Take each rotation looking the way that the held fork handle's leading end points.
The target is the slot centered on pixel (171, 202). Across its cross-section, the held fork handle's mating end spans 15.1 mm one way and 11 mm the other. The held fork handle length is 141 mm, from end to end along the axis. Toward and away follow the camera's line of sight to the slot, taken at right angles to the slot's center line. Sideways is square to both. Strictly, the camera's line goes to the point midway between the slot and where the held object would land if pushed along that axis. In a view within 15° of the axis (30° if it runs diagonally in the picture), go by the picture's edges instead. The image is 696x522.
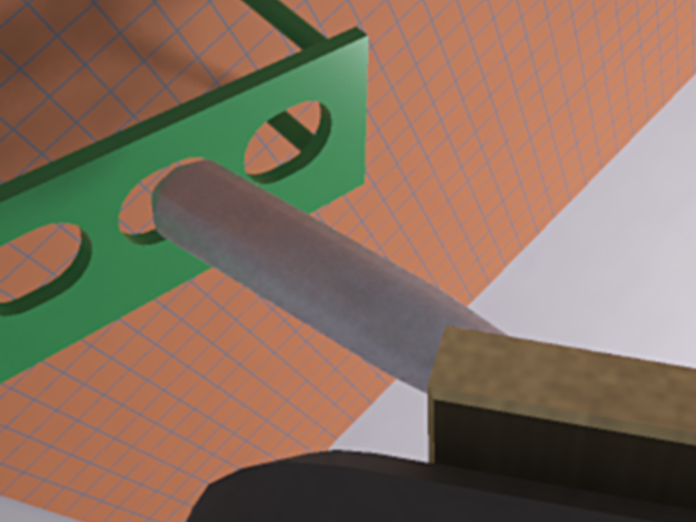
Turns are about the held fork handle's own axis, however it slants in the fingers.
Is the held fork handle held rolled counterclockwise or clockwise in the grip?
counterclockwise
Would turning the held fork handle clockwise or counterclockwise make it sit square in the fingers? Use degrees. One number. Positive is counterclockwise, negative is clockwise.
-13
